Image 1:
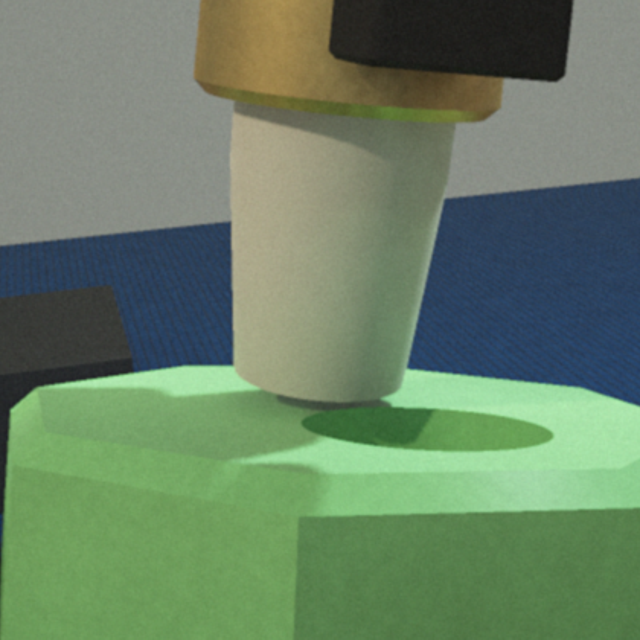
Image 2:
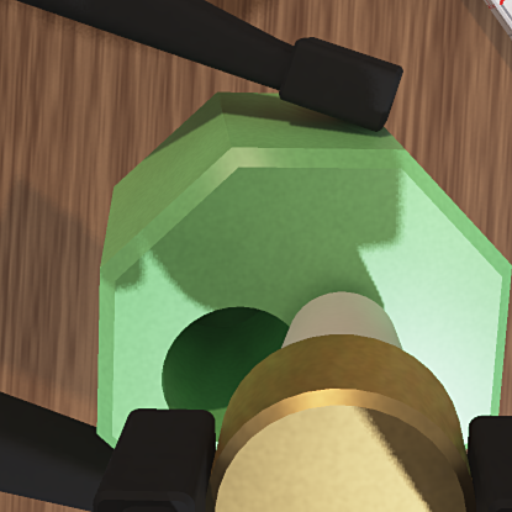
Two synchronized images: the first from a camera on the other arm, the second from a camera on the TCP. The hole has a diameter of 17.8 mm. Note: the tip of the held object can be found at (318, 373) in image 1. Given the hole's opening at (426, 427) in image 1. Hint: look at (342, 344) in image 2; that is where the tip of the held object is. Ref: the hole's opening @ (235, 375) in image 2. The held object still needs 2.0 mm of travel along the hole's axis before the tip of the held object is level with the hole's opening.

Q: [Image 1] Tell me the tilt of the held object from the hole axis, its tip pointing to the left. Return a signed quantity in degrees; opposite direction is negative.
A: 4
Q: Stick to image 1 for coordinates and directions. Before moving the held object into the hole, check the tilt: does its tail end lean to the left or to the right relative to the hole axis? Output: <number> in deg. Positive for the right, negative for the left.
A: 4
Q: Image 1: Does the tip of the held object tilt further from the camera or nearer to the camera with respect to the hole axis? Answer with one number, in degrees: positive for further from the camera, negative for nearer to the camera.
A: 10
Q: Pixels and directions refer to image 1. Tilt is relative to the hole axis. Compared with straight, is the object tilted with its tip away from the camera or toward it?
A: It's tilted with its tip away from the camera.
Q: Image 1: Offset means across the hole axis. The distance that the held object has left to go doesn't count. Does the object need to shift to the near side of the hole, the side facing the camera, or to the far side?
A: near
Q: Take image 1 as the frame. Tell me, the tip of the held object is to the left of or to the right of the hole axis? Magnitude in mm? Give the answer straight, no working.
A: 8 mm left
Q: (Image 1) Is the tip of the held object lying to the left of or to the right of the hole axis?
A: left
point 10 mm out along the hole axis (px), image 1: (431, 284)
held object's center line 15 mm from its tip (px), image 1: (337, 188)
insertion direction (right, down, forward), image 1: [-0.04, 0.99, -0.10]
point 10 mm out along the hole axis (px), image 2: (241, 417)
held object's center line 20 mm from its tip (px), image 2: (341, 432)
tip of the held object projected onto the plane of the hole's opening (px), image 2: (339, 336)
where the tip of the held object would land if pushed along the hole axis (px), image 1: (317, 399)
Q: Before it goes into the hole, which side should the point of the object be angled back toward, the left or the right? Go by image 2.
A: It should be angled back toward the left.
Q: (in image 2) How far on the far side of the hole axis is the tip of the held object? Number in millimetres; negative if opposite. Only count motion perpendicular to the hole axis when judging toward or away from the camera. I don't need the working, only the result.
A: -1
